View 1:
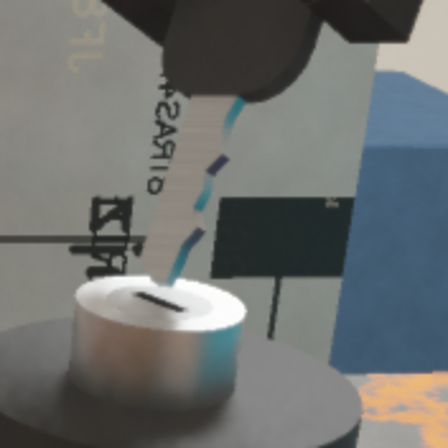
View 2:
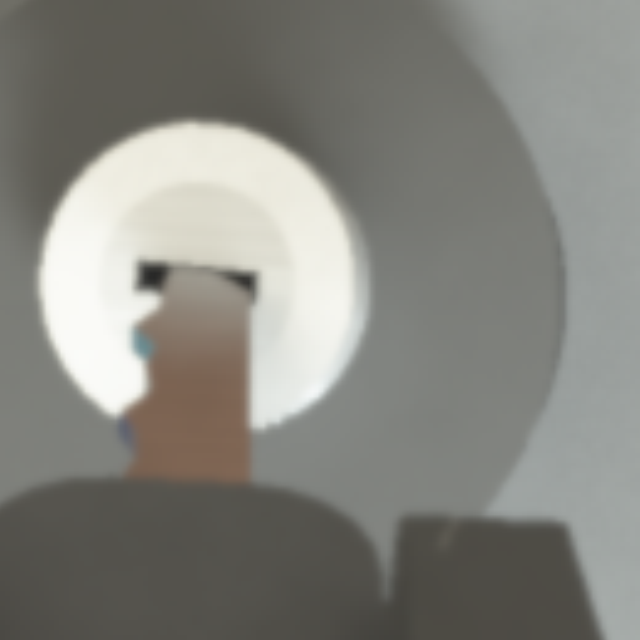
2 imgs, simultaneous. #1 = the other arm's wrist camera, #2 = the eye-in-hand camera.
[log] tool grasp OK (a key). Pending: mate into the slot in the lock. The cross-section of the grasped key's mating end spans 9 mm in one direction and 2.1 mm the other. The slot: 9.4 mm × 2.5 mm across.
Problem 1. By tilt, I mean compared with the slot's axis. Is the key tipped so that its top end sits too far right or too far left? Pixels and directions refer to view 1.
right

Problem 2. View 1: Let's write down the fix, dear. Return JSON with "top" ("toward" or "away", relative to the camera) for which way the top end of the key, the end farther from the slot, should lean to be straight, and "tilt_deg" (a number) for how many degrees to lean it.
{"top": "toward", "tilt_deg": 30}
